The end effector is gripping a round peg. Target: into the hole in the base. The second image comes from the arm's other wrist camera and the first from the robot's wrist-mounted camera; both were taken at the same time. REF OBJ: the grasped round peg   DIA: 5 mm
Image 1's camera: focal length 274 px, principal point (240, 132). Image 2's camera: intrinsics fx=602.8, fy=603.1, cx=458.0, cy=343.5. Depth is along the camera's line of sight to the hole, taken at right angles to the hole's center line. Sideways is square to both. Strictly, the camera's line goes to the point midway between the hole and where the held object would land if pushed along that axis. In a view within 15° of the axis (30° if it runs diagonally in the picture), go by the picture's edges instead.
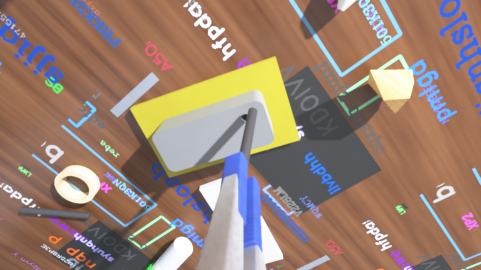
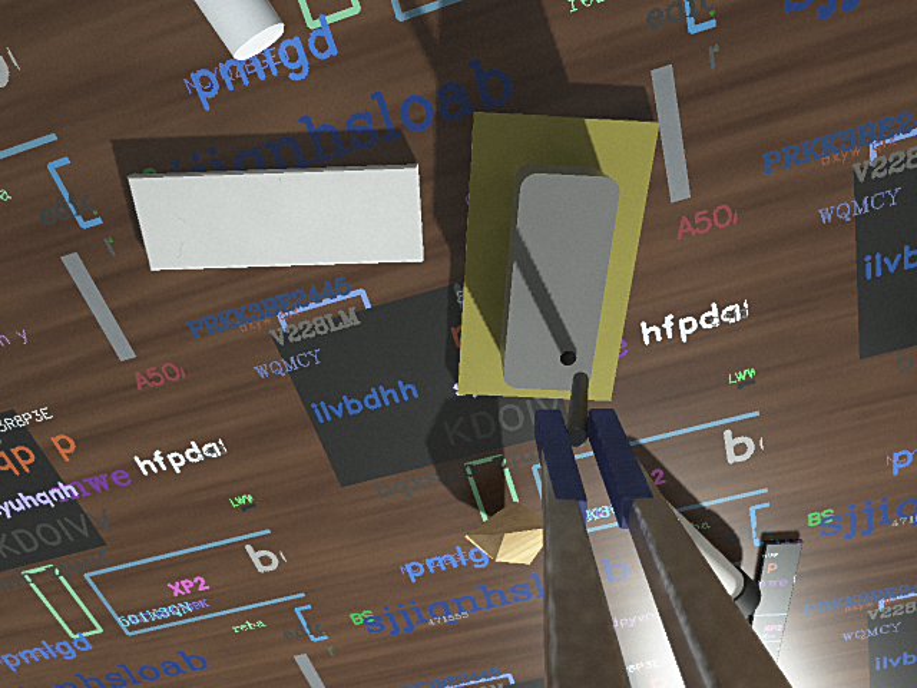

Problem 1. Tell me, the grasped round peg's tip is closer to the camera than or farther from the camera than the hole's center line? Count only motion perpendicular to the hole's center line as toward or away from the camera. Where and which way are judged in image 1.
Closer
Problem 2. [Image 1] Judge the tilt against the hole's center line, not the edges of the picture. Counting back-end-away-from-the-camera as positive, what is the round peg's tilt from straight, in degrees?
16 degrees
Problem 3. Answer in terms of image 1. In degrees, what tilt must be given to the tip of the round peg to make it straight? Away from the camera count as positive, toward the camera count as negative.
+16°
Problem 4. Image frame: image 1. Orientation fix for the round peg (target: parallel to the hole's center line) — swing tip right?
No
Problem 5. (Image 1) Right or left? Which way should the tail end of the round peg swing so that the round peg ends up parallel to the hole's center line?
Right
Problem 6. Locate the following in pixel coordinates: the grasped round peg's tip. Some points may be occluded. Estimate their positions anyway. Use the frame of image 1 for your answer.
(252, 110)
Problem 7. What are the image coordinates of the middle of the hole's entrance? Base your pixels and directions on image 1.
(245, 118)
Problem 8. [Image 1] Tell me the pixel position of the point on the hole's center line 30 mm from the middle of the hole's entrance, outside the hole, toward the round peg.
(244, 143)
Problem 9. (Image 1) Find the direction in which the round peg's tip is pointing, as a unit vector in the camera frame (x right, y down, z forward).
[0.15, -0.67, 0.73]
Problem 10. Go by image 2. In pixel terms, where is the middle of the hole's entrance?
(568, 358)
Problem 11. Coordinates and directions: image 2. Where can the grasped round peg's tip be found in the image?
(580, 379)
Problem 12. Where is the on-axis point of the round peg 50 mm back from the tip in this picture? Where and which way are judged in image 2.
(576, 431)
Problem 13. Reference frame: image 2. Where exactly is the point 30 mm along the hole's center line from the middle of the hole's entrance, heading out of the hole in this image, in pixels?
(585, 405)
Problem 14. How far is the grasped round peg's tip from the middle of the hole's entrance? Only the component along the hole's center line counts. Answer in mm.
3 mm
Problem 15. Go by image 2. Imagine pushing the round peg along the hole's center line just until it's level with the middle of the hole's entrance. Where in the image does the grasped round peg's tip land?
(578, 374)
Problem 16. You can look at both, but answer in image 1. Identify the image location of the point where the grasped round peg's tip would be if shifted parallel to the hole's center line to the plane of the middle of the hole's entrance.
(252, 108)
